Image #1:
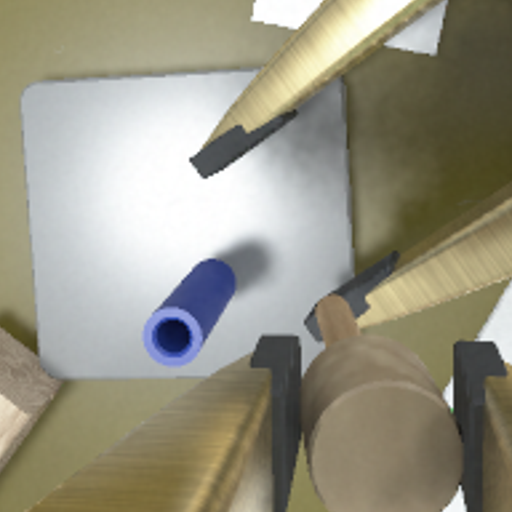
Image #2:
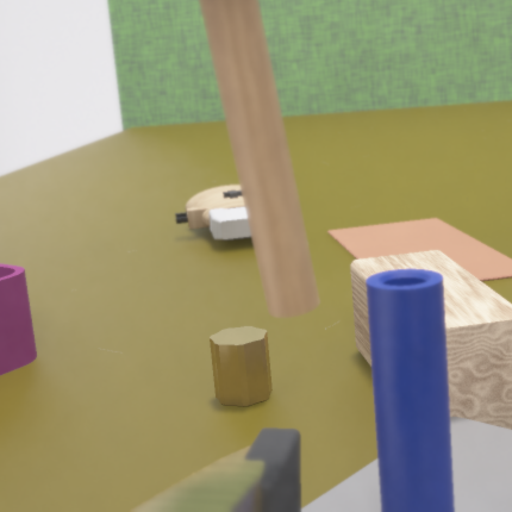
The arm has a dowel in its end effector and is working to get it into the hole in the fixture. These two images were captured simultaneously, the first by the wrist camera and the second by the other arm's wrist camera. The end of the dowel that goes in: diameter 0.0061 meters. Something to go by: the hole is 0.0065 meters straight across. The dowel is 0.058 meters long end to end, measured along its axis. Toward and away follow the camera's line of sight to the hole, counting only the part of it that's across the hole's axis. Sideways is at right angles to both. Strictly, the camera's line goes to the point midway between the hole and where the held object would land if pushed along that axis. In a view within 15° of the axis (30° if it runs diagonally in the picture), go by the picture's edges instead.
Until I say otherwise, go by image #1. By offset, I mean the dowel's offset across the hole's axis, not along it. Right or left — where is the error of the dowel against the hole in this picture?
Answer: Right
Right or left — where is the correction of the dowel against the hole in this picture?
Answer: Left
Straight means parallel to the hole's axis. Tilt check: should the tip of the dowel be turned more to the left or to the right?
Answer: right
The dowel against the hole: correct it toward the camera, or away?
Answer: away
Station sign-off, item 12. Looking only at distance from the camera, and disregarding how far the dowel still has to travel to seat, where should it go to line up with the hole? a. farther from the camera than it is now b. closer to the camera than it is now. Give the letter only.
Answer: a
